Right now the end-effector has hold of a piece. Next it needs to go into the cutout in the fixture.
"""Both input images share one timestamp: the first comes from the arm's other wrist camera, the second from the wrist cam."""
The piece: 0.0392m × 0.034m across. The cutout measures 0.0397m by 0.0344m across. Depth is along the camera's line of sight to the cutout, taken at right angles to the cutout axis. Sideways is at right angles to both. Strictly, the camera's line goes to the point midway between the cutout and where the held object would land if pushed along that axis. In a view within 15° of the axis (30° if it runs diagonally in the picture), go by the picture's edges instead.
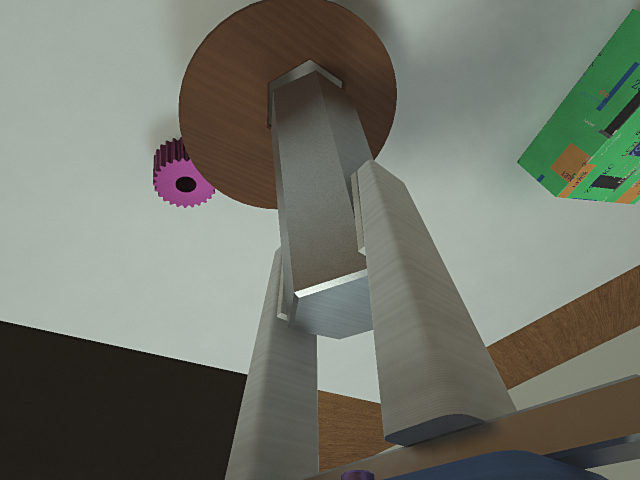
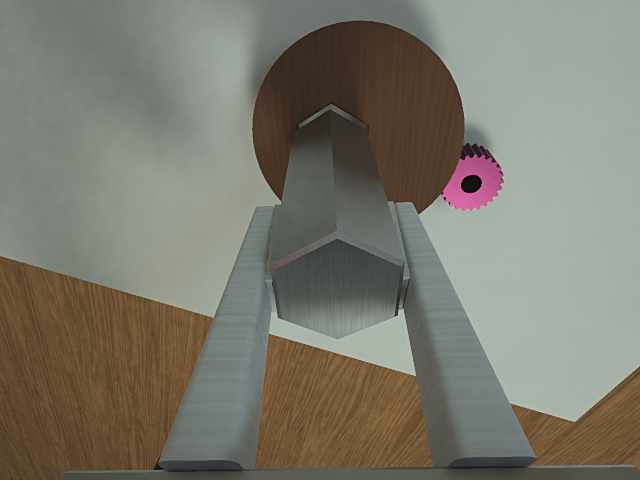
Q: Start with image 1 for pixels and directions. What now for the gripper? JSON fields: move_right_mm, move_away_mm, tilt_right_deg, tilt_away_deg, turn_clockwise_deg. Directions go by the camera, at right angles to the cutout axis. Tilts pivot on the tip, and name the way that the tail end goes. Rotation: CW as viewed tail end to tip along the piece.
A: {"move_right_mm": 0.0, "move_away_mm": 0.1, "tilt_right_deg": 9, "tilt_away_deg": 0, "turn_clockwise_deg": -1}
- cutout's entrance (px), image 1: x=306, y=105
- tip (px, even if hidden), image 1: x=309, y=111
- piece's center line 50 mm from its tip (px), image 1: x=325, y=187
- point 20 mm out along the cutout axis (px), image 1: x=318, y=127
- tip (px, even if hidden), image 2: x=330, y=149
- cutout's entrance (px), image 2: x=332, y=145
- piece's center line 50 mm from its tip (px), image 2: x=332, y=199
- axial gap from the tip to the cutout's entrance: 6 mm
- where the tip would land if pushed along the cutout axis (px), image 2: x=332, y=145
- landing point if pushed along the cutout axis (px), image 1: x=306, y=105

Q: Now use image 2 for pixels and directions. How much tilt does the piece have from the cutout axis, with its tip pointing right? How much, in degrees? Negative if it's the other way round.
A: -9

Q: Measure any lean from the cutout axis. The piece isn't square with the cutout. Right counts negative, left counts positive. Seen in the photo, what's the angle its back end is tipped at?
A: -9°
